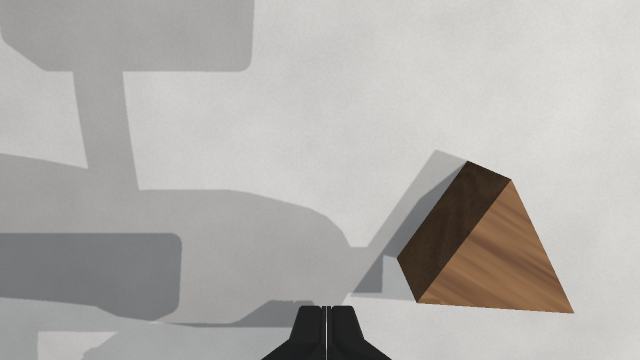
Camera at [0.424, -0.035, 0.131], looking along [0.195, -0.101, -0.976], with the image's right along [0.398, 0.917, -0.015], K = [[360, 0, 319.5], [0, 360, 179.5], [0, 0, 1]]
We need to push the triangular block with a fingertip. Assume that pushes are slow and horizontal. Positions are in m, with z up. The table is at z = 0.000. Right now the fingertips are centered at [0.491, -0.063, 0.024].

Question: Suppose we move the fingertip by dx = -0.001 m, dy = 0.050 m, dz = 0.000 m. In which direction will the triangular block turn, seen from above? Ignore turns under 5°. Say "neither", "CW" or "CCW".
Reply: neither

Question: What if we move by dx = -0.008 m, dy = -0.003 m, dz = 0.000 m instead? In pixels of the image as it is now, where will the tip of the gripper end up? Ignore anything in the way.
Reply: [309, 304]

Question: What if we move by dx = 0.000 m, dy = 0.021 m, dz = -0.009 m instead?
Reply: [382, 285]
